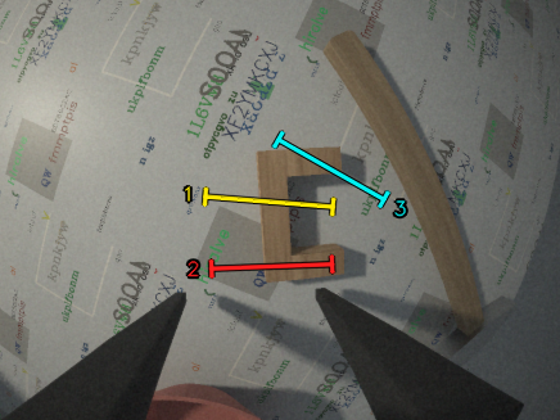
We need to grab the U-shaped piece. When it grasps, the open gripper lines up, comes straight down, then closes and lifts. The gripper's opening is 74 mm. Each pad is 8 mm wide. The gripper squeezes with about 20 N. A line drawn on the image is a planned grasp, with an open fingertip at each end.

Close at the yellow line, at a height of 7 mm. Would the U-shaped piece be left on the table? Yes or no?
No
